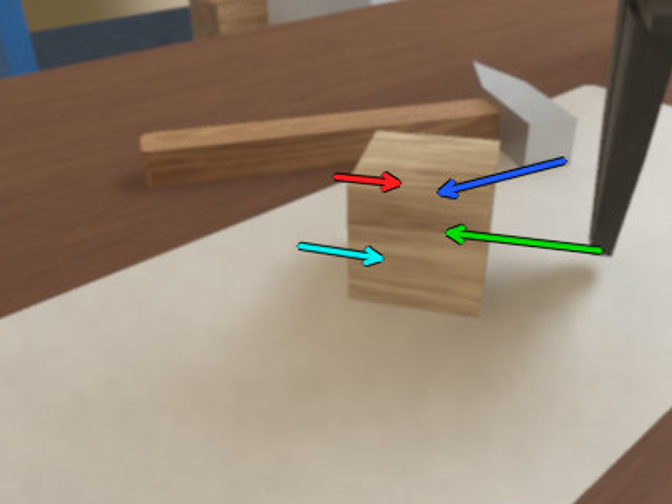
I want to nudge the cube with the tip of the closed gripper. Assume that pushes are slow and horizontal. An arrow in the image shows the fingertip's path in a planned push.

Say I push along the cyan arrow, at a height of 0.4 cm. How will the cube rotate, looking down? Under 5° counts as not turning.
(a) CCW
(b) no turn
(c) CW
b
